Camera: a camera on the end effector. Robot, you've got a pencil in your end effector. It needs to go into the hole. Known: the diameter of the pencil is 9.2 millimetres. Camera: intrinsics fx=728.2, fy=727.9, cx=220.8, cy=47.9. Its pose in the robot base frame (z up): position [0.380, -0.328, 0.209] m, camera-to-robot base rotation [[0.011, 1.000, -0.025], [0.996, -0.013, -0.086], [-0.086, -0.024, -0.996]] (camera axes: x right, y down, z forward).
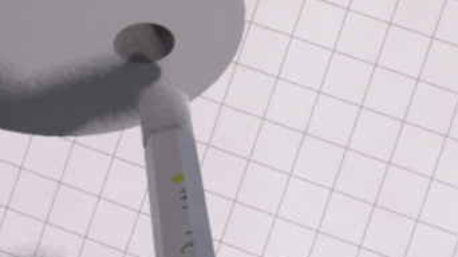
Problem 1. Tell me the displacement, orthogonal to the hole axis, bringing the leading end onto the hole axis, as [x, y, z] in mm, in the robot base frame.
[-2.6, -2.2, 3.9]

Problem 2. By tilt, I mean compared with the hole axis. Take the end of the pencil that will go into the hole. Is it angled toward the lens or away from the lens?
Away from the lens

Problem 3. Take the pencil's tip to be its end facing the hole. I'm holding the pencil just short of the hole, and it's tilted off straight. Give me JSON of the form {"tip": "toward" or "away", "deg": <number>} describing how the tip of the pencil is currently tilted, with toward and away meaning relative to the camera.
{"tip": "away", "deg": 5.8}

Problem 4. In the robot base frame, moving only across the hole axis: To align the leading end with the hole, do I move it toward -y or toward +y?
-y

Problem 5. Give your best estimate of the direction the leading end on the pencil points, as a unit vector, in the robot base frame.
[-0.70, -0.21, -0.68]

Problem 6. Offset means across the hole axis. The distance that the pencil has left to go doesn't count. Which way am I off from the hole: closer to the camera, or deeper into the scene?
Deeper into the scene.

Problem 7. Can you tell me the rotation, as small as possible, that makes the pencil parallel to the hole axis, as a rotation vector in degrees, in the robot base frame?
[1, 6, -2]

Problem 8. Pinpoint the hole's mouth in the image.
(144, 43)

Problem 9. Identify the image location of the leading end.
(163, 100)

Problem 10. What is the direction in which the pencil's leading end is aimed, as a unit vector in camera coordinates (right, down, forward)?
[-0.16, -0.68, 0.72]

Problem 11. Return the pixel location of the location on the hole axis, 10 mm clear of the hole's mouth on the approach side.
(147, 85)

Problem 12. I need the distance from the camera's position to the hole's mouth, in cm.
13.8 cm

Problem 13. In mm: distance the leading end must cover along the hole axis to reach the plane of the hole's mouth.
10.4 mm

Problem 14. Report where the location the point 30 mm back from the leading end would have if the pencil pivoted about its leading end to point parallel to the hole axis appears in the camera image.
(177, 251)

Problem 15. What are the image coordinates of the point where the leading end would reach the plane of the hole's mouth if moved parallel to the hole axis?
(159, 57)
